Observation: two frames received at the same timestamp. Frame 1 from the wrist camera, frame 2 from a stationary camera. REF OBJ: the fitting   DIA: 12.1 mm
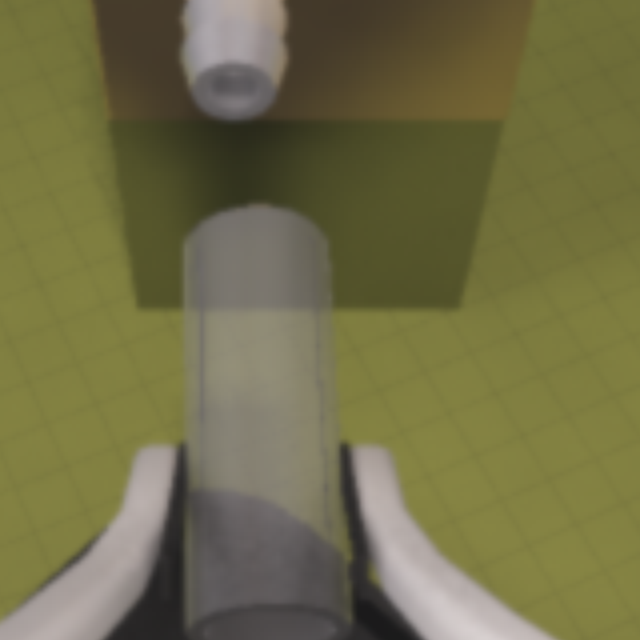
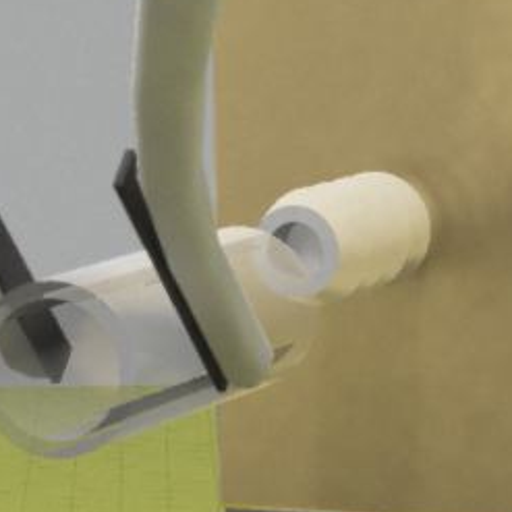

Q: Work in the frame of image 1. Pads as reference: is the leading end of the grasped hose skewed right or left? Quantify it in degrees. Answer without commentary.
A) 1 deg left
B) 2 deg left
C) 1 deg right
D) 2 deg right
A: B
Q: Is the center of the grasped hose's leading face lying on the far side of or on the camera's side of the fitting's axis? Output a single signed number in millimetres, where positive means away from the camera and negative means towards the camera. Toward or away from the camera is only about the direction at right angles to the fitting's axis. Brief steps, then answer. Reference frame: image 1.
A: Image 1: leading end at (256, 248), fitting at (233, 91)
Image 2: leading end at (242, 307), fitting at (295, 251)
Let g be the gap along the axis, d the offset away from image 1's camera, and s the offset to the right in image 1
s ≈ 2.6 mm
In image 1 it looks 16.5 mm out along the axis: 0.75 g + 0.66 d - 0.01 s = 16.5
In image 2 it looks 3.8 mm across the axis (down is positive): 0.96 d + 0.3 s = 3.8
Solving: g = 19.3 mm, d = 3.1 mm
Final answer: 3.1
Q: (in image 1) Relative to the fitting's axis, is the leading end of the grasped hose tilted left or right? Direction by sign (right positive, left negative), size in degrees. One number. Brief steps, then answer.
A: Leading end at (256, 248)
30 mm back along its center line: (264, 498)
If it were straight, that would be at (255, 498)
The difference has a component of 9.5 px right
At about 10.04 px/mm, that's 9.5 / 10.04 = 0.9 mm
Its rear end leans asin(0.9 / 30) = 2° that way, so its leading end points left
Final answer: -2
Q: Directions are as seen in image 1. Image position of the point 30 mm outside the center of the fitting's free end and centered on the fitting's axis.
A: (231, 316)
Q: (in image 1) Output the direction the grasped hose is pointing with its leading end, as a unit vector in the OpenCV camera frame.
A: [-0.03, -0.90, 0.44]
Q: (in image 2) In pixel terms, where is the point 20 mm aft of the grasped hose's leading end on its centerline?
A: (161, 334)
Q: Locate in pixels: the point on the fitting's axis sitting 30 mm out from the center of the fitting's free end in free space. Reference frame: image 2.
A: (170, 286)
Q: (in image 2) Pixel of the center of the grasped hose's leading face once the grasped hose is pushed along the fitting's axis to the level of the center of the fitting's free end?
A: (319, 284)
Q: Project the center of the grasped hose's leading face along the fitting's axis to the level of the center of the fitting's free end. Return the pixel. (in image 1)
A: (256, 110)
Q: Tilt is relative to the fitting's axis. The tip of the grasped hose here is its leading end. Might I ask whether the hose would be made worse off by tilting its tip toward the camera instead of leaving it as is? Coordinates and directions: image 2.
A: No
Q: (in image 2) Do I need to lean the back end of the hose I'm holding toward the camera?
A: No.
